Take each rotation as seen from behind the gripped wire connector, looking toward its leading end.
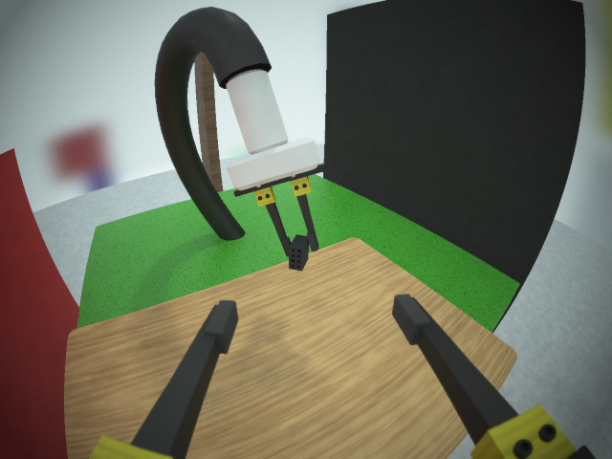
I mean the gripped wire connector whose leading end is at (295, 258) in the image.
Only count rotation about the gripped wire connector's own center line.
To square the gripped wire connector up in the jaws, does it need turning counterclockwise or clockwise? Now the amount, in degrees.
Clockwise, 19.2°

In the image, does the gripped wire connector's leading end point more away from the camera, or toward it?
Toward
